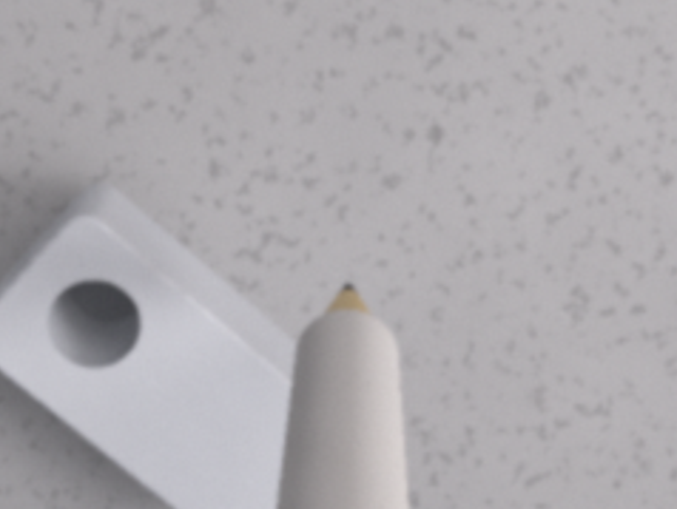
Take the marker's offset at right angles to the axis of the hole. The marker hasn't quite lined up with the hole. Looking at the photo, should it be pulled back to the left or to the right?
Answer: It should be pulled back to the left.

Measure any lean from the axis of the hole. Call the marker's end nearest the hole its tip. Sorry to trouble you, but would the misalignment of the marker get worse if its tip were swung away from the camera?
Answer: No

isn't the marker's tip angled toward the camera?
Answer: yes

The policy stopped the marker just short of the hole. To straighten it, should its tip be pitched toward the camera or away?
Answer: Its tip should be pitched away from the camera.

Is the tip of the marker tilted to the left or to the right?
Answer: The tip is tilted to the right.

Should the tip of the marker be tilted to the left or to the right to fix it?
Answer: The tip should be tilted to the left.

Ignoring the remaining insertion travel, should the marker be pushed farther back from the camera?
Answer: Yes.
